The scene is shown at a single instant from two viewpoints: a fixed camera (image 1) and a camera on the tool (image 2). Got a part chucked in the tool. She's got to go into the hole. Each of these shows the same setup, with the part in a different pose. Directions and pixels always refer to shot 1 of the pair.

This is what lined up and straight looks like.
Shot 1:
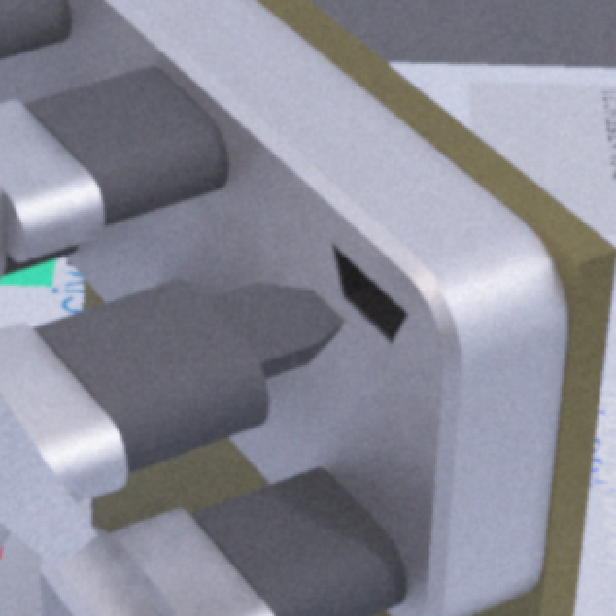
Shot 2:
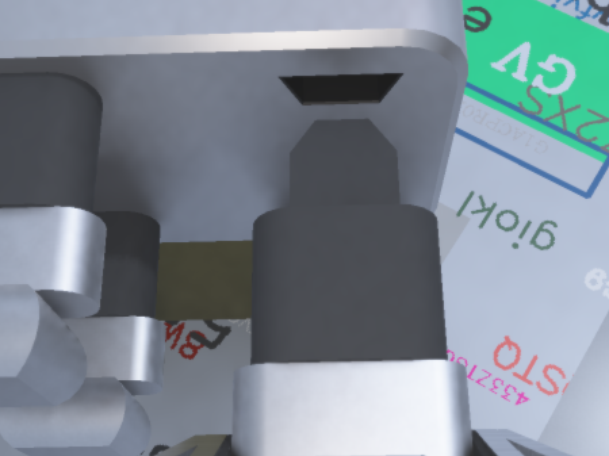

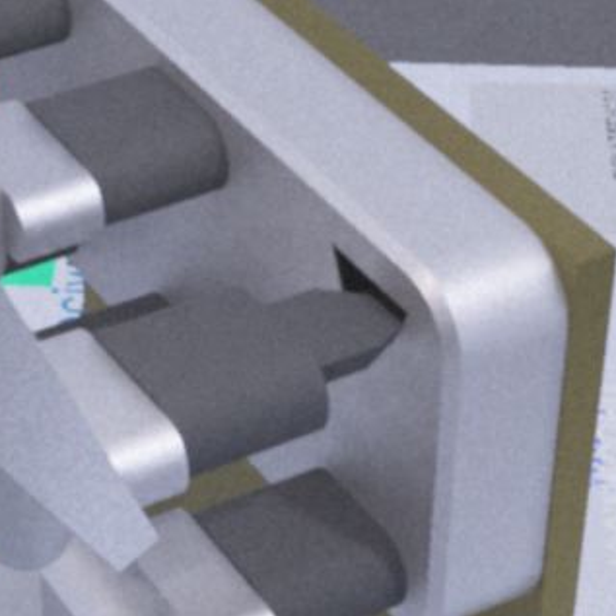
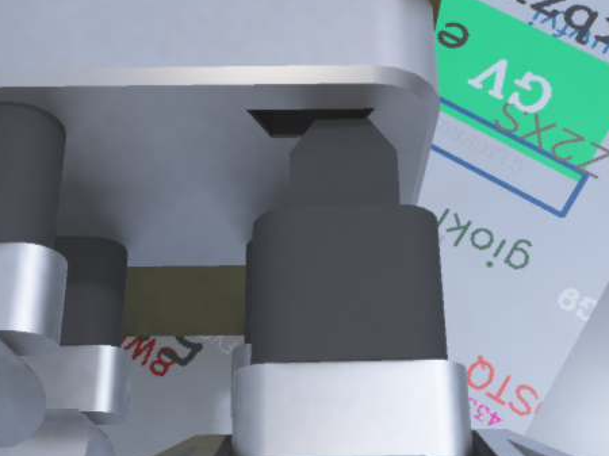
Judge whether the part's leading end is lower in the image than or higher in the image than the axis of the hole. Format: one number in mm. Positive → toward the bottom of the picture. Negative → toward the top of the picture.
3
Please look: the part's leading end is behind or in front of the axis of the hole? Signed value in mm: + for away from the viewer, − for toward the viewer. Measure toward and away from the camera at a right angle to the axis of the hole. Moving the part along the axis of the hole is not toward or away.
-4
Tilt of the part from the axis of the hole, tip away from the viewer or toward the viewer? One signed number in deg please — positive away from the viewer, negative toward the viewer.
0
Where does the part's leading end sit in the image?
[386, 318]
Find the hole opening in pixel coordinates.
[368, 299]
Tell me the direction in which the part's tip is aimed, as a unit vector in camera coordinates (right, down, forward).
[0.89, -0.29, 0.35]

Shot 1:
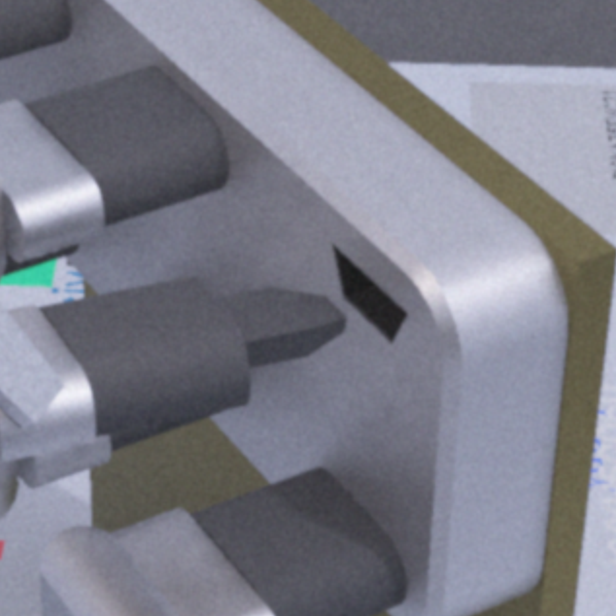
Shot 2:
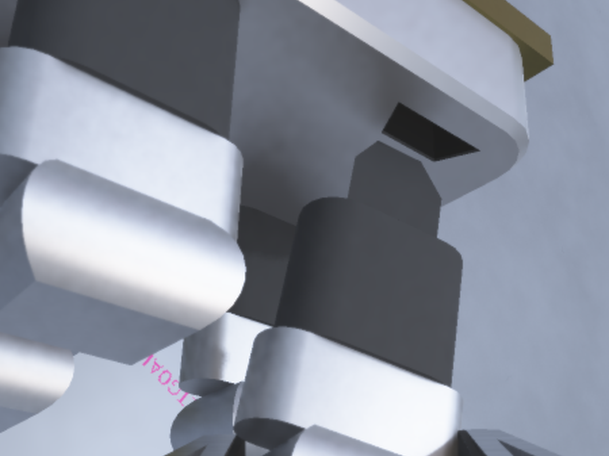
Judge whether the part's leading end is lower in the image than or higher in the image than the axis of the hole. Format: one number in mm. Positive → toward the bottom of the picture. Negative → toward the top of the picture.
1
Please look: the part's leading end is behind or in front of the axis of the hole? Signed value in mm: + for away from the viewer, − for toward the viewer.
5
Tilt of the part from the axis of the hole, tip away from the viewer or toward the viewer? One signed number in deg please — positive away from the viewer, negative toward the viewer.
-8
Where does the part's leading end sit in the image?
[336, 315]
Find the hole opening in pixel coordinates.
[368, 299]
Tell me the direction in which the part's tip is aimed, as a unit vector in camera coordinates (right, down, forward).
[0.96, -0.19, 0.21]

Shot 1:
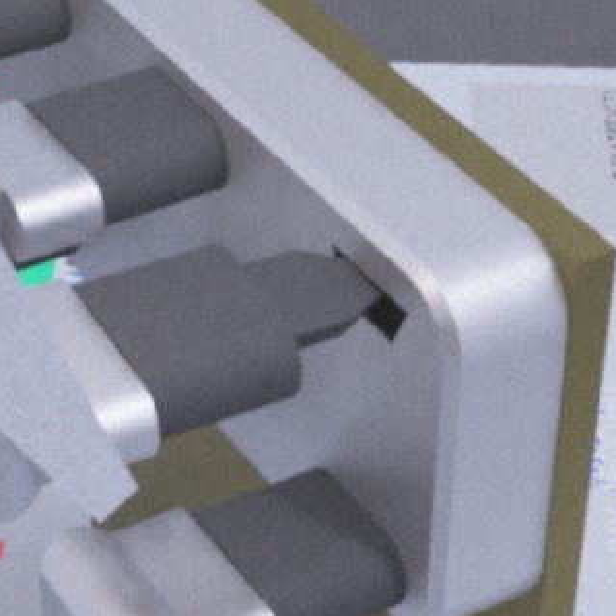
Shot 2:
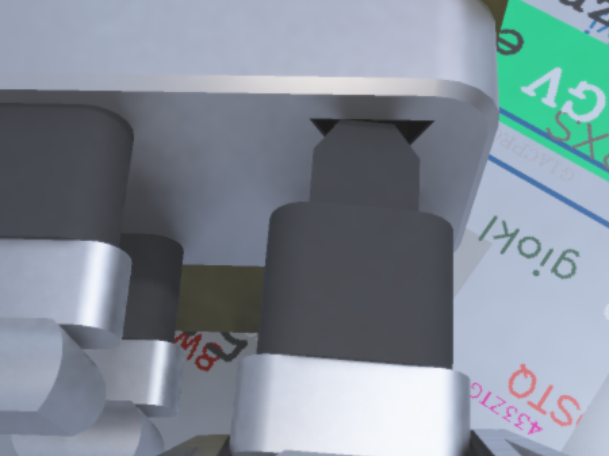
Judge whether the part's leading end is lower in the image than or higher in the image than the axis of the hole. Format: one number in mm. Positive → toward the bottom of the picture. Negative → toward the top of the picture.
-2
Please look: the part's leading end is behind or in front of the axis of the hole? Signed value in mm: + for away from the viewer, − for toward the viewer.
-1
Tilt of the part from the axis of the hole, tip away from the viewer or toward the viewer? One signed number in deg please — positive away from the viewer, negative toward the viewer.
-1
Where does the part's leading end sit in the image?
[364, 284]
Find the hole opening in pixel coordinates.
[368, 299]
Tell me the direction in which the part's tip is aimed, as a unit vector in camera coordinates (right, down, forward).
[0.90, -0.27, 0.34]

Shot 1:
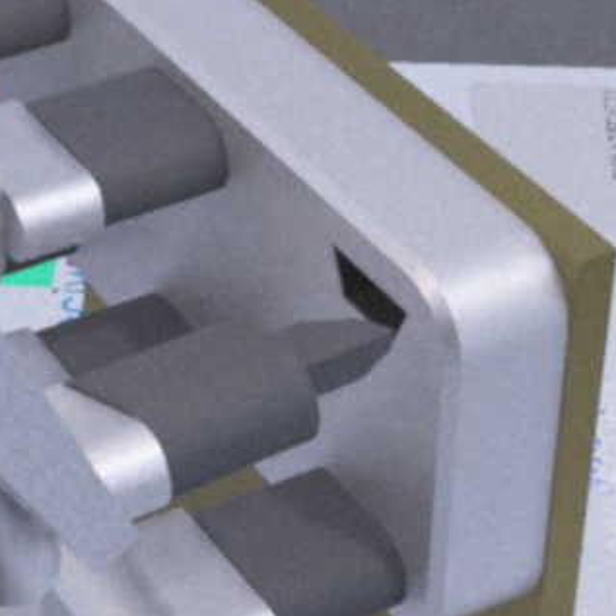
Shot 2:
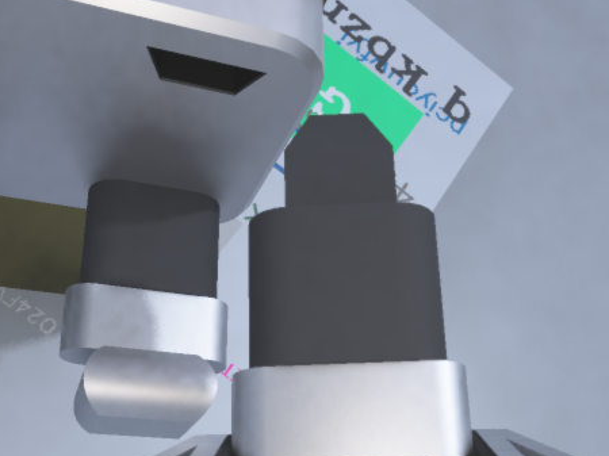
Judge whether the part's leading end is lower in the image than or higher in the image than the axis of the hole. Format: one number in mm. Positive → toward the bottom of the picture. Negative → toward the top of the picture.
5
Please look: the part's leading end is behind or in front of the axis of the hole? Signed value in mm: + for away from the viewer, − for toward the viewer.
-21
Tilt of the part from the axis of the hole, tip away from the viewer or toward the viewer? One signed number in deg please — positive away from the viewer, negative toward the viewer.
0
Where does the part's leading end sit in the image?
[378, 333]
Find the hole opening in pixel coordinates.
[368, 299]
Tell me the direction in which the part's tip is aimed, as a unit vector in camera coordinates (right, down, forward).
[0.88, -0.33, 0.35]
